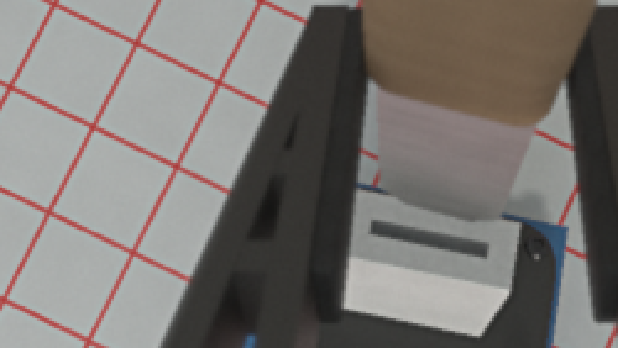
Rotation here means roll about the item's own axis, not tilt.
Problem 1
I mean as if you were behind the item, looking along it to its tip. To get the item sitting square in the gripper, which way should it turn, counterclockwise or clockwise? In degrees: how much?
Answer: Counterclockwise, 14°
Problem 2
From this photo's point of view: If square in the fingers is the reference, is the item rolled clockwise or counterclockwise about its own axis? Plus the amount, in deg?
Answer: Clockwise, 14°
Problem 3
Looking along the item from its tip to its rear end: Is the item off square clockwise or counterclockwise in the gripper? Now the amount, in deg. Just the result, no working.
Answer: Counterclockwise, 14°
